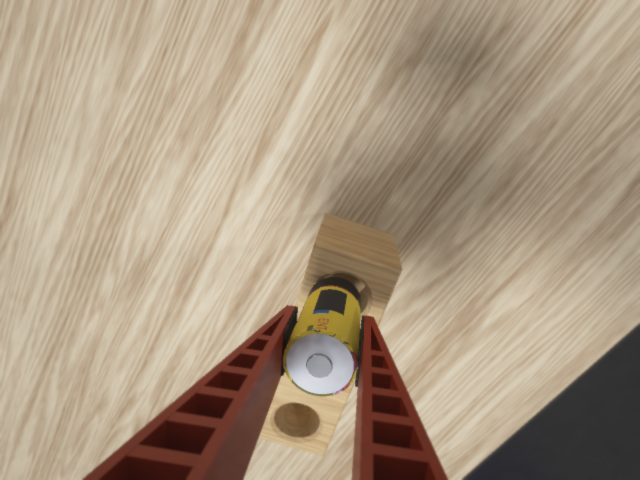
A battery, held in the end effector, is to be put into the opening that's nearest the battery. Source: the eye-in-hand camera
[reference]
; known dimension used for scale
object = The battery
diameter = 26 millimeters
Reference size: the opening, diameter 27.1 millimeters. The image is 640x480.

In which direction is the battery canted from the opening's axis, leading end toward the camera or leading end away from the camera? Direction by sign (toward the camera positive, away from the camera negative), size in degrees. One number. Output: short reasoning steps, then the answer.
If it were straight, the battery would be seen about 31° from end-on
It's seen about 26° from end-on
Its rear end leans 31 - 26 = 5° toward the camera, so its leading end points away from the camera
Answer: -5
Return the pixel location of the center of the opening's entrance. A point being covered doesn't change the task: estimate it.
(340, 299)
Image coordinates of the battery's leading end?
(334, 301)
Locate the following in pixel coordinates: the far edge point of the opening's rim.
(337, 322)
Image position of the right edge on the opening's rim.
(368, 303)
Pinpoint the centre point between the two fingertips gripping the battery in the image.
(327, 330)
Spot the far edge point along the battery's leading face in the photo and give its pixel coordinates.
(331, 325)
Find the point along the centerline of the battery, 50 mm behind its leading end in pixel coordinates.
(319, 364)
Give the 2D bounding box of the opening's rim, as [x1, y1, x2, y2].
[313, 274, 368, 322]
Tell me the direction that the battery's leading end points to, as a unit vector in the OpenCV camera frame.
[0.10, -0.24, 0.97]
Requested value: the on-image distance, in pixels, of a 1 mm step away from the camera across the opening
1.8
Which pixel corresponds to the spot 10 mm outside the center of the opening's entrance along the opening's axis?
(339, 310)
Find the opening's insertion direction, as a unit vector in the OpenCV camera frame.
[0.07, -0.33, 0.94]
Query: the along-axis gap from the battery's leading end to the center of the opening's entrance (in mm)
3.6 mm
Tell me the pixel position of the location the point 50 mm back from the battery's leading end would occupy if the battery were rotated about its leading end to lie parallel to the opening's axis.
(323, 377)
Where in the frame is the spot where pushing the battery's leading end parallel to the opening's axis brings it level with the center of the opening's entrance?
(335, 298)
